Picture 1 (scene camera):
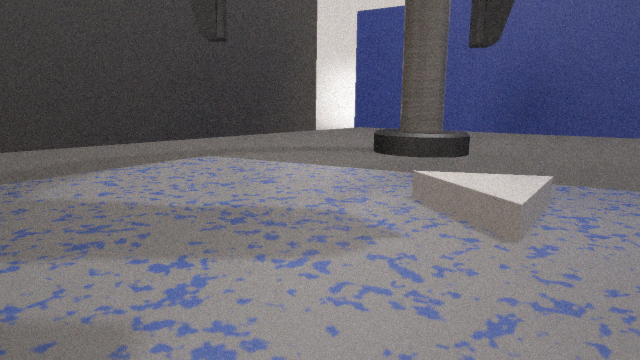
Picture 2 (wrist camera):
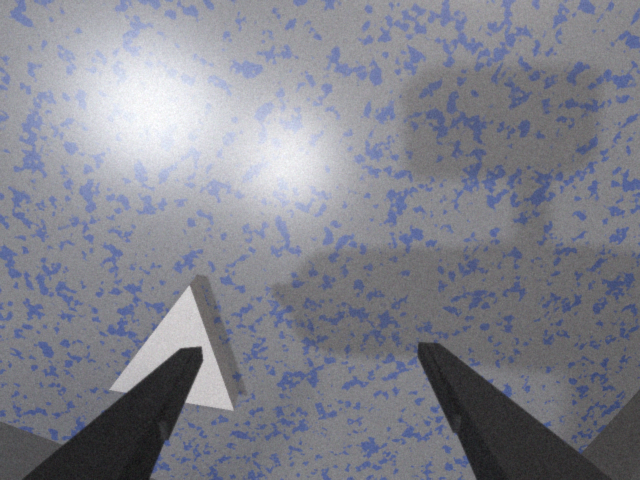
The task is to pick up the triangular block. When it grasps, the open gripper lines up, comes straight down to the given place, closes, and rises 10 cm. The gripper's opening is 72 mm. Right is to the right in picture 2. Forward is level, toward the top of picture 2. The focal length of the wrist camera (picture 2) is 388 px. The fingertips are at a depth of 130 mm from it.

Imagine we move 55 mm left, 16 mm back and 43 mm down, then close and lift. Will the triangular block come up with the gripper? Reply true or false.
false
